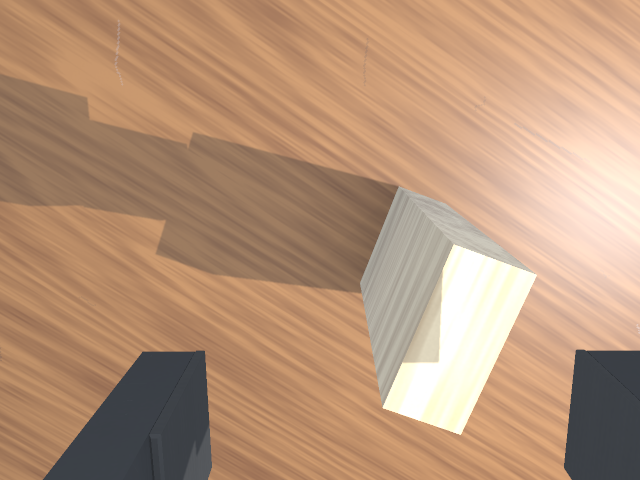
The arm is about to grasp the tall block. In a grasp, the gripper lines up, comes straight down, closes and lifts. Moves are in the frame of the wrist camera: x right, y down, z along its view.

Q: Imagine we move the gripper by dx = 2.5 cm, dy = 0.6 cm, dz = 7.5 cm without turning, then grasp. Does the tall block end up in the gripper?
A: Yes

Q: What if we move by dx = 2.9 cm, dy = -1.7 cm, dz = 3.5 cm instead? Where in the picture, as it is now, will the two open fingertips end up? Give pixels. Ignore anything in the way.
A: [357, 294] and [622, 293]

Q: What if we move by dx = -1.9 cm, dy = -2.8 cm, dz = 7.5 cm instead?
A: [197, 246] and [399, 245]

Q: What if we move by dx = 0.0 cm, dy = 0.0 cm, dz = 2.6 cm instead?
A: [232, 373] and [515, 373]
